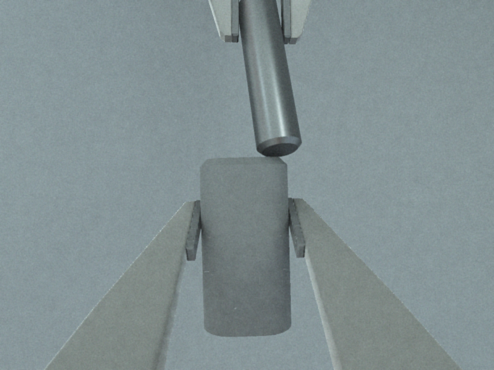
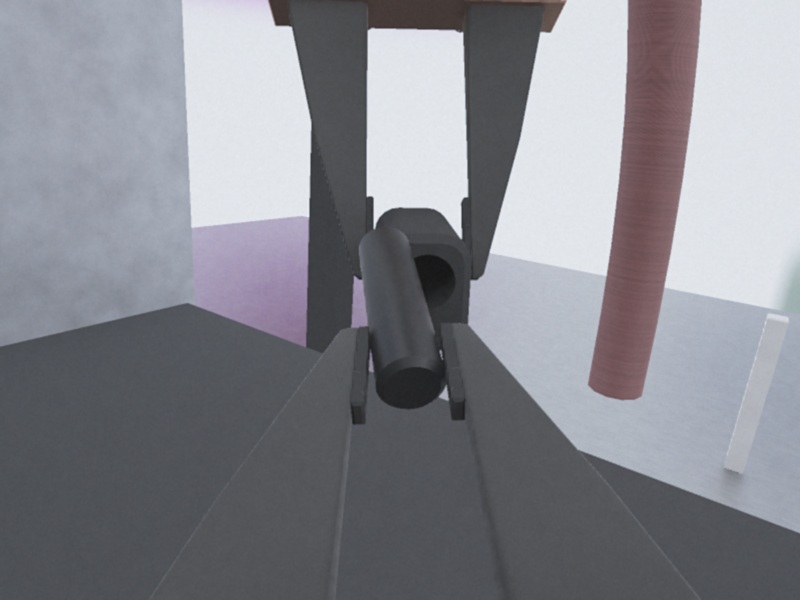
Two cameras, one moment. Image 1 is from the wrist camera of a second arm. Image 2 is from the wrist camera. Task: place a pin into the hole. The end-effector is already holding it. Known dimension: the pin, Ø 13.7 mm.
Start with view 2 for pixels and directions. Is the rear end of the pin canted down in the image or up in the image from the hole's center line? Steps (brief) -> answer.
Tip at (383, 247)
50 mm back along its center line: (409, 373)
If it were straight, that would be at (386, 306)
The difference has a component of 71.9 px down in the image
At about 4.98 px/mm, that's 71.9 / 4.98 = 14.4 mm
Its rear end leans asin(14.4 / 50) = 17° that way, so its tip points up in the image
So: Down
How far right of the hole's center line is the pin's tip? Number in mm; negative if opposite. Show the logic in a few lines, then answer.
Tip at (383, 247), hole at (427, 282)
Gap along the axis ≈ 1.8 mm
Pushed straight in, it lands at (383, 245)
Its miss has a component of 43.5 px left
Scale that way ≈ 3.63 px/mm
Offset = 43.5 / 3.63 = 12.0 mm
So: -12.0
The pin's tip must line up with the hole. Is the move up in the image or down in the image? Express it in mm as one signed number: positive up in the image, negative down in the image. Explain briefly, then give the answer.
Tip at (383, 247), hole at (427, 282)
Gap along the axis ≈ 1.8 mm
Pushed straight in, it lands at (383, 245)
Its miss has a component of 37.1 px up in the image
Scale that way ≈ 3.53 px/mm
Offset = 37.1 / 3.53 = 10.5 mm
So: -10.5
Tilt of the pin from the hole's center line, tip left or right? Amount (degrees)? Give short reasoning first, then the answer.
Tip at (383, 247)
50 mm back along its center line: (409, 373)
If it were straight, that would be at (386, 306)
The difference has a component of 23.4 px right
At about 5.37 px/mm, that's 23.4 / 5.37 = 4.4 mm
Its rear end leans asin(4.4 / 50) = 5° that way, so its tip points left
So: 5° left
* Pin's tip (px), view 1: (279, 150)
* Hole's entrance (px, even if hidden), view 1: (239, 159)
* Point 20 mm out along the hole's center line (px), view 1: (237, 98)
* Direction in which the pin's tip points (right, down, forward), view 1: [0.12, 0.95, -0.28]
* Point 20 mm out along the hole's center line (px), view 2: (434, 305)
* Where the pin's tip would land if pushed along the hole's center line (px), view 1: (279, 156)
